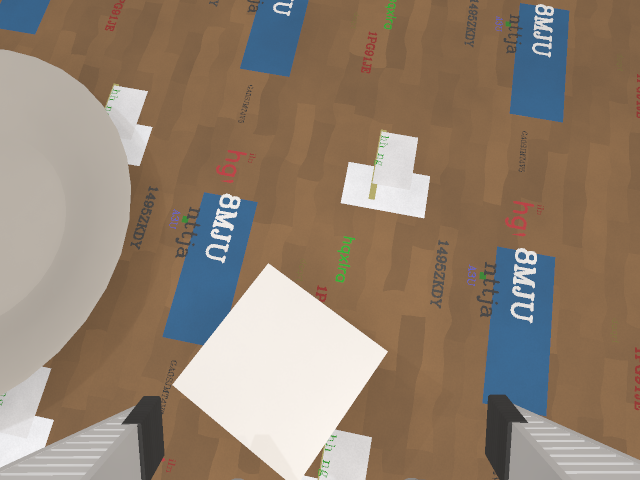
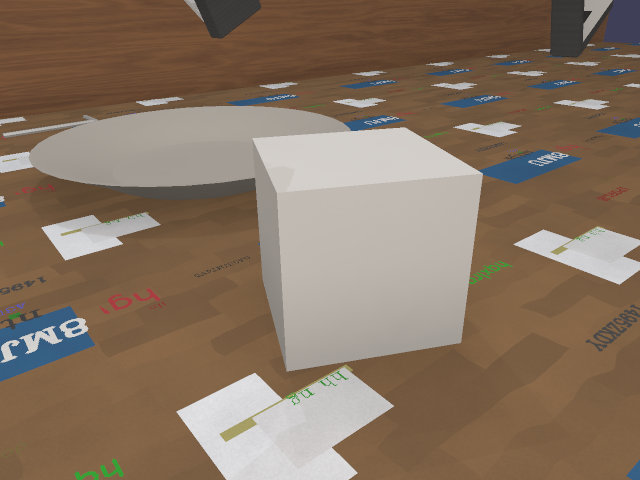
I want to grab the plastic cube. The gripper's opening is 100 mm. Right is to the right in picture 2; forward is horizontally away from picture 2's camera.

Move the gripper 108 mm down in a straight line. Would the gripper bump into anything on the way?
Yes
